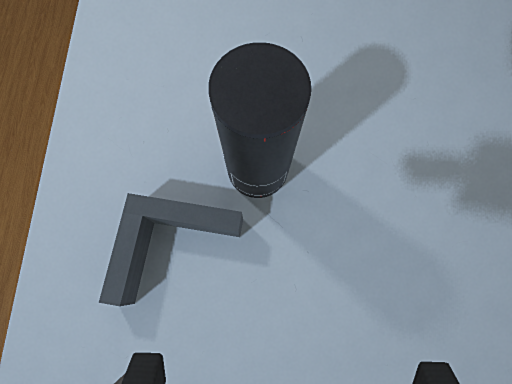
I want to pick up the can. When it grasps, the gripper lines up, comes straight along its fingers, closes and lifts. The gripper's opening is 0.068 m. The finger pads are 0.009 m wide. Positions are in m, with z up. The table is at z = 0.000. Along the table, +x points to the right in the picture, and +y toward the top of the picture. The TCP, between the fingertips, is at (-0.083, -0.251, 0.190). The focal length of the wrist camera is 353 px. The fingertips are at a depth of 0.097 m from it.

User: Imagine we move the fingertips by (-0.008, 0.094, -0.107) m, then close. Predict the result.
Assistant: A finger catches its edge, and pushes it aside.
